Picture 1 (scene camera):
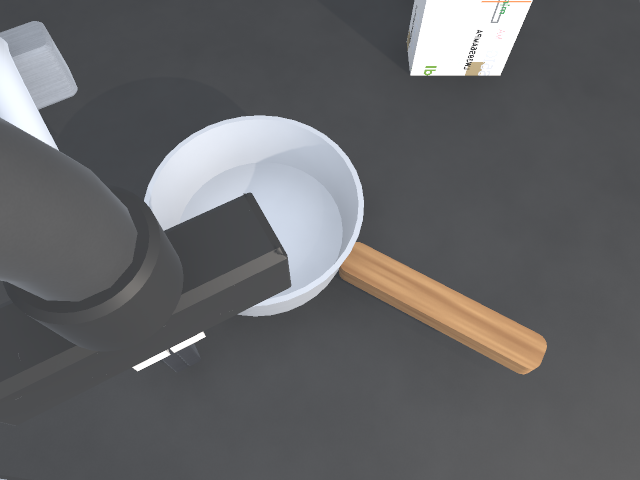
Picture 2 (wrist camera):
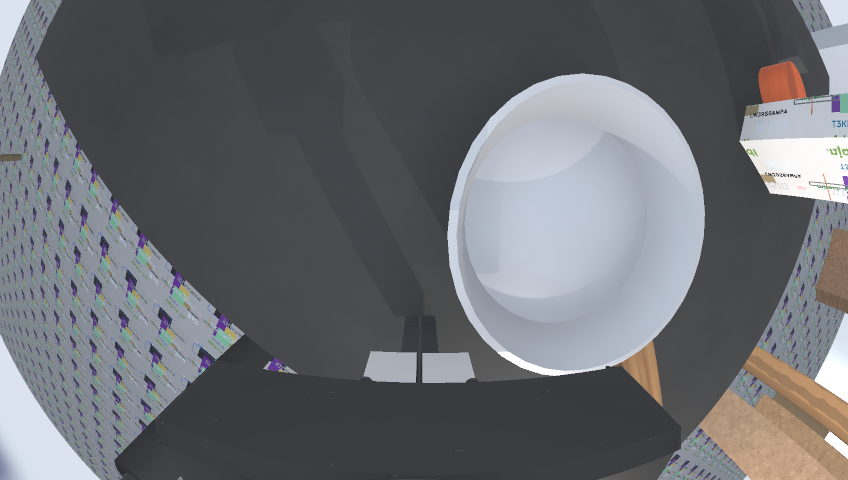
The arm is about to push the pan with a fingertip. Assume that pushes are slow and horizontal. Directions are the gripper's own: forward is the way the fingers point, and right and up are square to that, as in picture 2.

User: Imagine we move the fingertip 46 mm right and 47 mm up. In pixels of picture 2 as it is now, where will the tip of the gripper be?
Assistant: [510, 244]

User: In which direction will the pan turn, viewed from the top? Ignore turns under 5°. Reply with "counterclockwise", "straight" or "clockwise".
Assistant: clockwise
